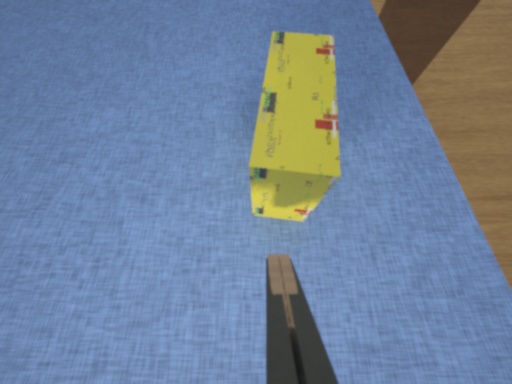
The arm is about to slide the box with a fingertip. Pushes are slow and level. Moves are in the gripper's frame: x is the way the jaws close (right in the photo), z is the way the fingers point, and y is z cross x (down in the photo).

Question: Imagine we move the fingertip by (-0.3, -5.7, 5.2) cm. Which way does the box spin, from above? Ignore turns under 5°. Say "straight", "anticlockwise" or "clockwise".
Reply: clockwise

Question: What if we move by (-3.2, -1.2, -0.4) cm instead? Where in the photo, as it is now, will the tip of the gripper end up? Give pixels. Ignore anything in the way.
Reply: (210, 253)

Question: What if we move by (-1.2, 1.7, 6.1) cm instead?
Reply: (254, 234)
